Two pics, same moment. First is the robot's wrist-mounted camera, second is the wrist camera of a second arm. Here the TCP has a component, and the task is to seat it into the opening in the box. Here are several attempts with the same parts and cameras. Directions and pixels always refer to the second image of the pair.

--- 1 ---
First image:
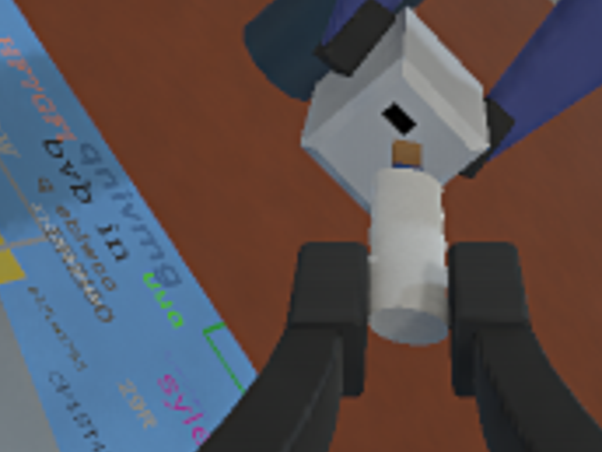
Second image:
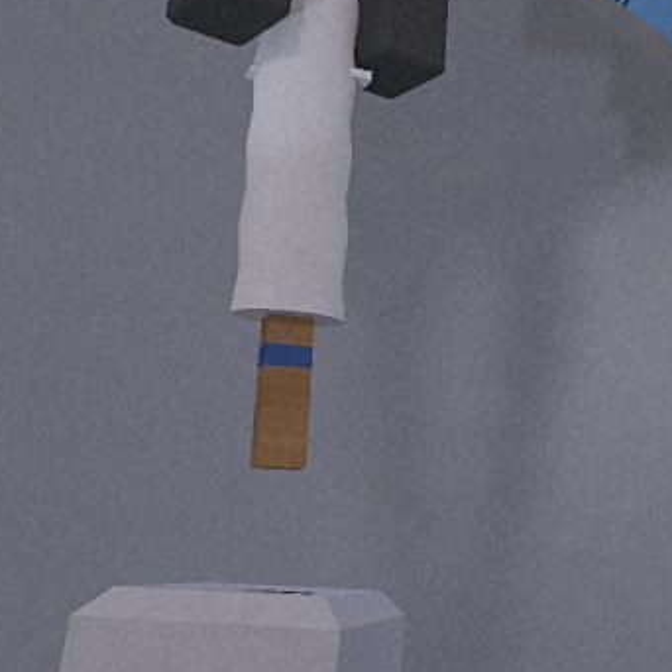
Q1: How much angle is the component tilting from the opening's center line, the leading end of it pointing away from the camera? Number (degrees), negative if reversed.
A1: -3

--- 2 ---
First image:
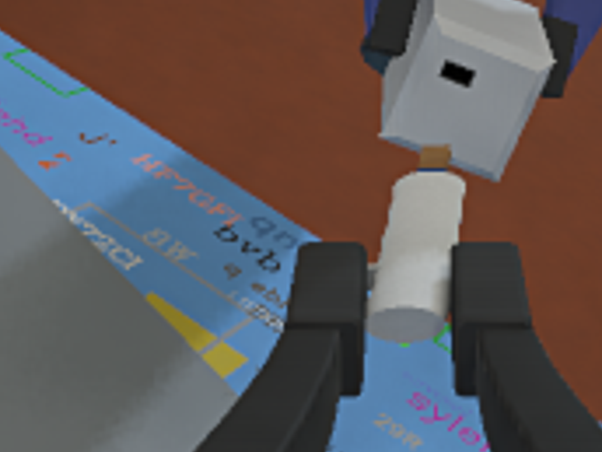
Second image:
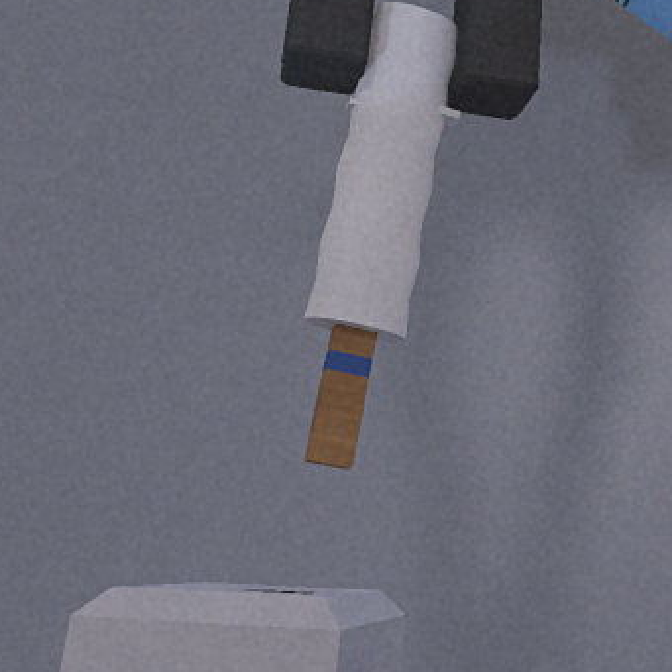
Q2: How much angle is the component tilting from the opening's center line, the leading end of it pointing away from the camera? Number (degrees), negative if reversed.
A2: -3

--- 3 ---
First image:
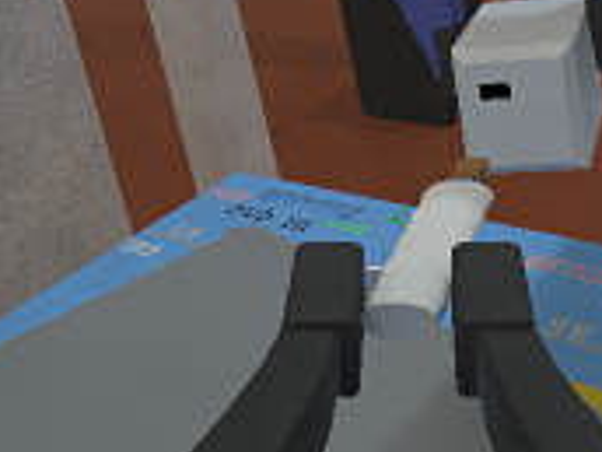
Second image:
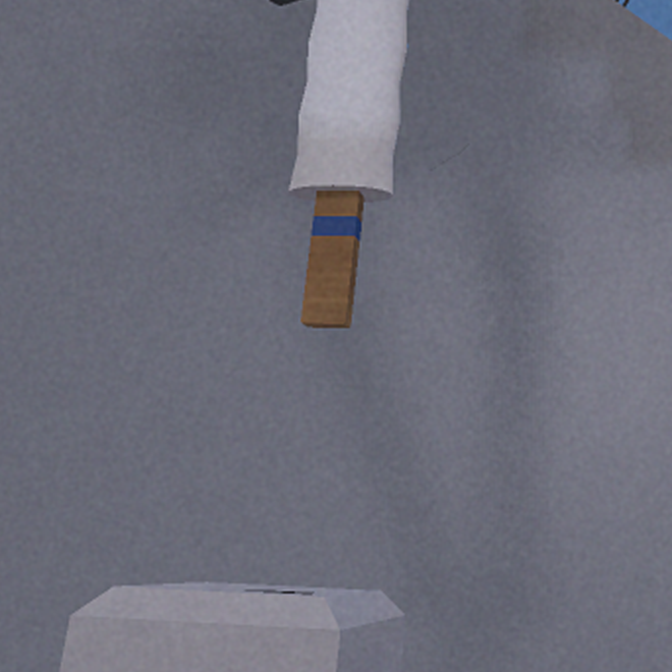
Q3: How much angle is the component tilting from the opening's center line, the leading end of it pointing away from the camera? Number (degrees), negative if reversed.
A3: 0

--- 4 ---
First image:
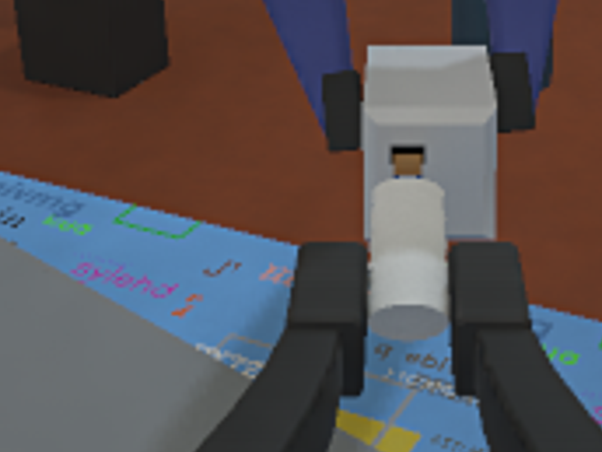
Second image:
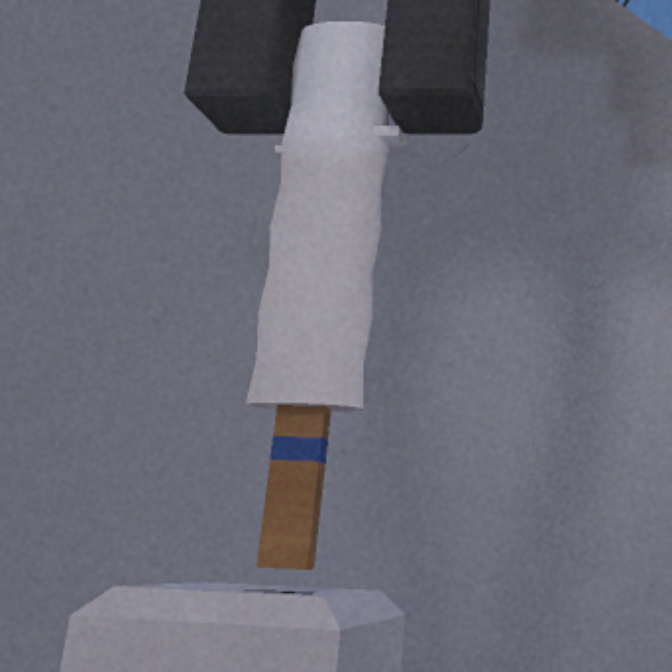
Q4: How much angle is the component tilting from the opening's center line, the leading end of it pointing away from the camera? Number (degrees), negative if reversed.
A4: 0
